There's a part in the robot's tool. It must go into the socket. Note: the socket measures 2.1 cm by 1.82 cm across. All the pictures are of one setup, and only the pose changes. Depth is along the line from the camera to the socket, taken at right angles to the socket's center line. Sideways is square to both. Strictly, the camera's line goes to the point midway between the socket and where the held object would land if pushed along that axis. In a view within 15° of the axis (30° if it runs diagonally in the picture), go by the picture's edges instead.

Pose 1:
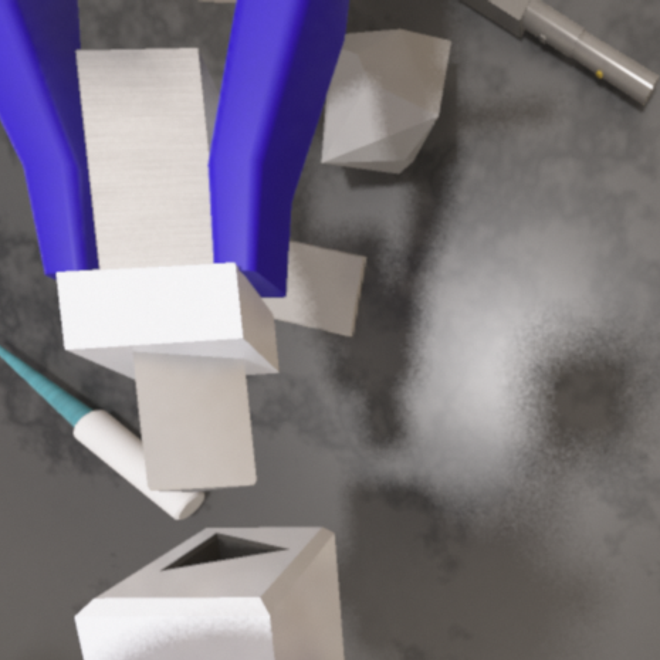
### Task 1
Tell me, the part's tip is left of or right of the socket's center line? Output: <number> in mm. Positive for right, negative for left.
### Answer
-2.8

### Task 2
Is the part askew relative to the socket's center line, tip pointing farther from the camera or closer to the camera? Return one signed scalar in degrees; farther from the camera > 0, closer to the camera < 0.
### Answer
-14

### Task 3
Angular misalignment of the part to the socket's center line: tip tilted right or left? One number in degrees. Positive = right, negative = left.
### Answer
-2
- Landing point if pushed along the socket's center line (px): (209, 559)

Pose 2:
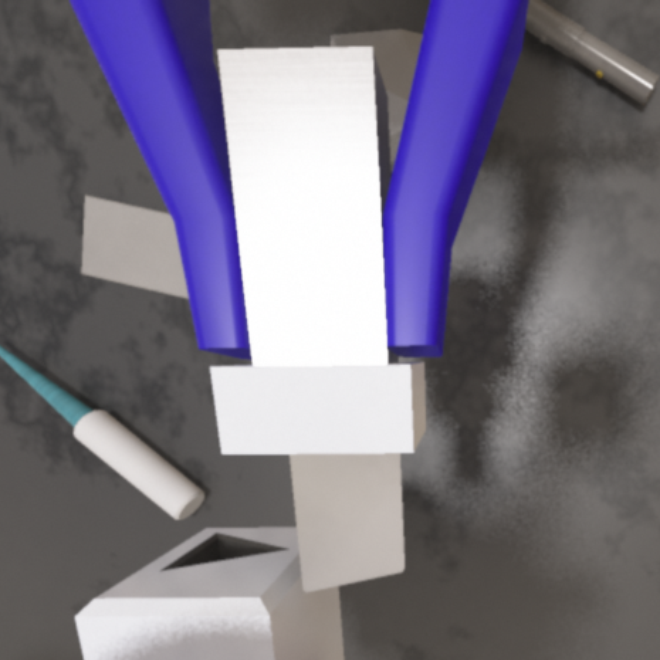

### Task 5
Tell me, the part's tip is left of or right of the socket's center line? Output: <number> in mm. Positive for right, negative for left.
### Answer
+21.9

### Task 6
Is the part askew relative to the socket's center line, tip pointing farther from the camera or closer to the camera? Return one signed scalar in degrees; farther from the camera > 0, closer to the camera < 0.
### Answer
+1

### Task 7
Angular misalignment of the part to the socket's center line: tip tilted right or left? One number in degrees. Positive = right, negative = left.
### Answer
0
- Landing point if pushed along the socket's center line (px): (347, 573)

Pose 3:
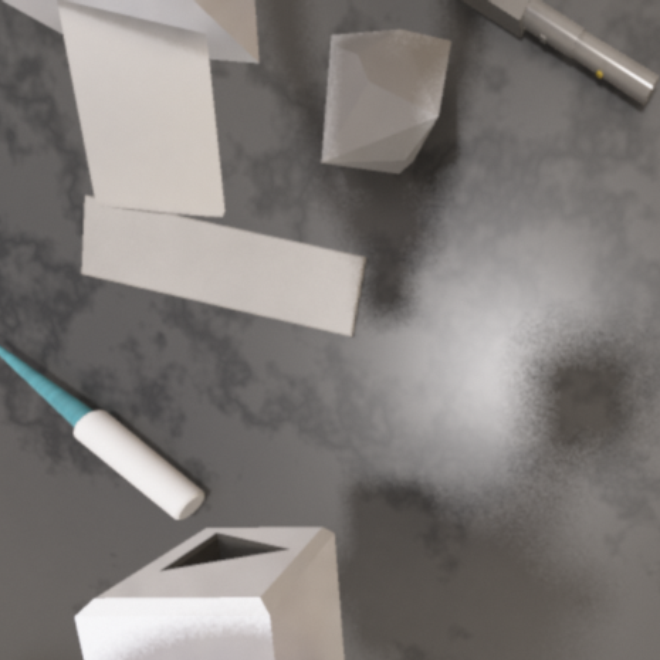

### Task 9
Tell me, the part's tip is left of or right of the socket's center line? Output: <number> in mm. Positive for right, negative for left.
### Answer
-2.6

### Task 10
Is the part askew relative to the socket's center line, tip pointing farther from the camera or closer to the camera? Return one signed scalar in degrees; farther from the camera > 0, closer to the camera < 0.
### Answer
+11
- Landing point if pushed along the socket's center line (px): (211, 559)

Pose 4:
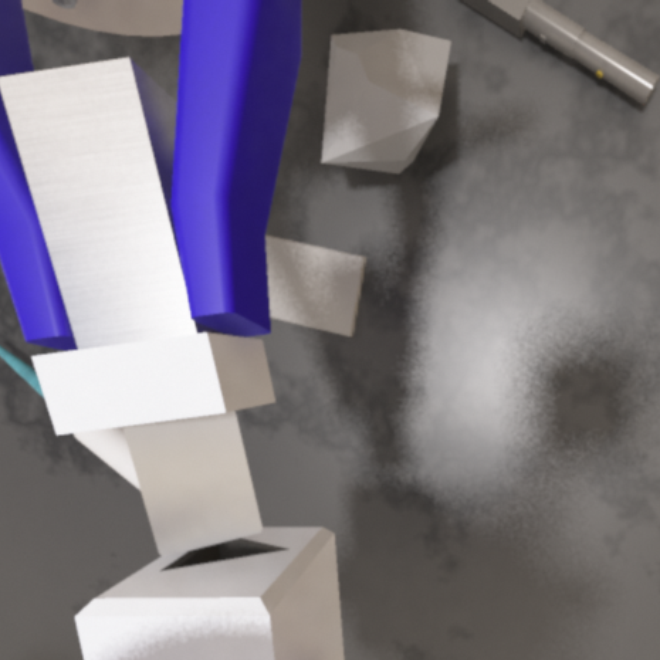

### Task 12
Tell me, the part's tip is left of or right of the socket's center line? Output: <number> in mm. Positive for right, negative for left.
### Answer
-2.1

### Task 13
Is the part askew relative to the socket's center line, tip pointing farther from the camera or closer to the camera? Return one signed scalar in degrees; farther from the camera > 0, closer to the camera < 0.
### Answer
-3

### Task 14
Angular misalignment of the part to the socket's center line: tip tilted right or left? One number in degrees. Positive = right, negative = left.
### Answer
+6
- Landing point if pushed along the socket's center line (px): (213, 557)

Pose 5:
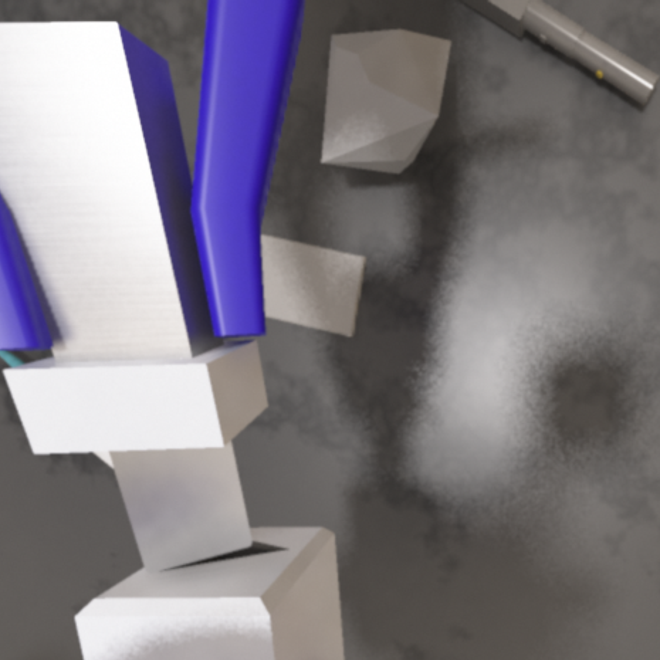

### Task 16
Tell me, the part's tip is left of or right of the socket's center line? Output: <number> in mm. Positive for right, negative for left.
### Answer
-4.7

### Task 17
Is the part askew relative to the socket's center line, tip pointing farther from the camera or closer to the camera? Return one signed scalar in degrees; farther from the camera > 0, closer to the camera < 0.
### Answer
+9

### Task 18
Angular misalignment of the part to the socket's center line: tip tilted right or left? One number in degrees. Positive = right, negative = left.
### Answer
+5
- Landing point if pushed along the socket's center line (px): (199, 563)

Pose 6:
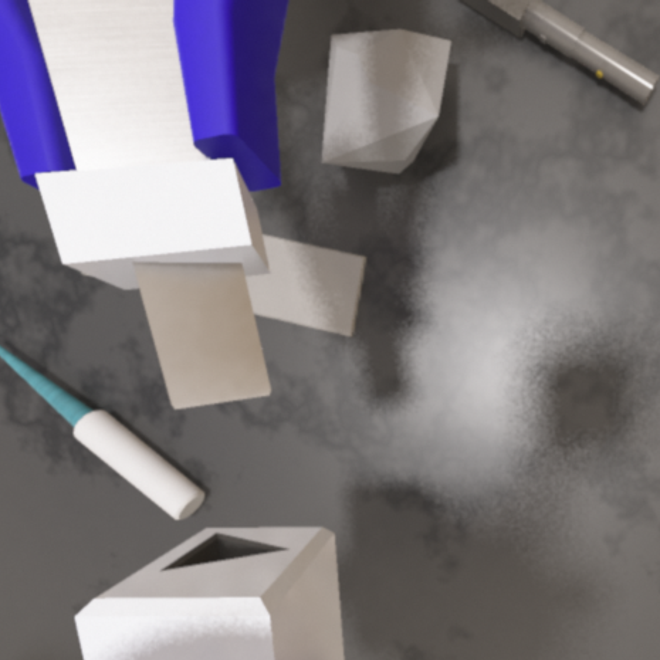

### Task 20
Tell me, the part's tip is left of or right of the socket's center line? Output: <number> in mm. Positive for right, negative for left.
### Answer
+2.1

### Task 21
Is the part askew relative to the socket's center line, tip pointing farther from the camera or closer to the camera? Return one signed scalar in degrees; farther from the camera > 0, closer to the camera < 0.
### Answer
-3

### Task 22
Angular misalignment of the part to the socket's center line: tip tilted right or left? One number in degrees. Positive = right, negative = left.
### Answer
+7
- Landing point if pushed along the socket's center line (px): (234, 549)
